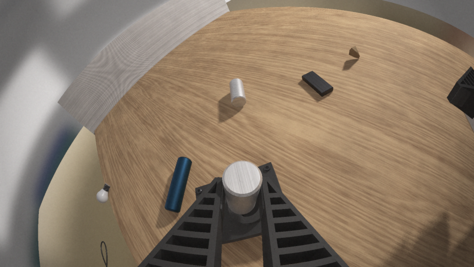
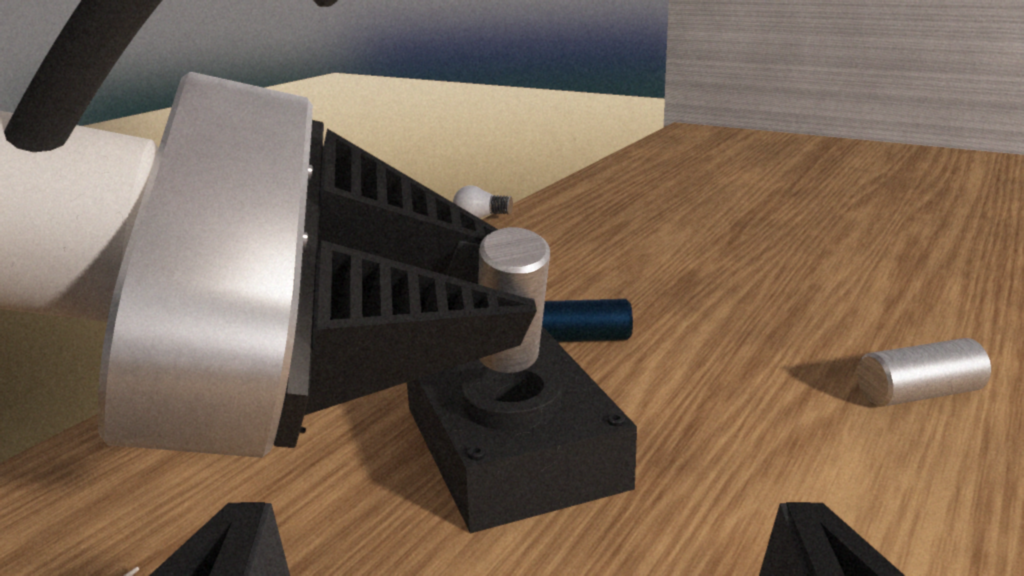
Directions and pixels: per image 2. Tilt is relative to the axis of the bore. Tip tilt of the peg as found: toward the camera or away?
As found, the tip is tilted 19° away from the camera.

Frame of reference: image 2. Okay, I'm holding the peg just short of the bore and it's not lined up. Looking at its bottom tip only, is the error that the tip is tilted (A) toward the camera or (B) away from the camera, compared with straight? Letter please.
B

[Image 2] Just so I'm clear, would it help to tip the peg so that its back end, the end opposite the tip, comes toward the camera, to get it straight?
No

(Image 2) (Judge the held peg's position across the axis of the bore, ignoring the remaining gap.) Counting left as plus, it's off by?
1.2 mm

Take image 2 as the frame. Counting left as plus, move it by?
-1.2 mm

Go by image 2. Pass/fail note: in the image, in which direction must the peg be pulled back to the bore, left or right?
Right

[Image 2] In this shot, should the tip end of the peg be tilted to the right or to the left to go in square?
It should be tilted to the right.

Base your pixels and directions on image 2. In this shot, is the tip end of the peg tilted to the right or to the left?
It's tilted to the left.
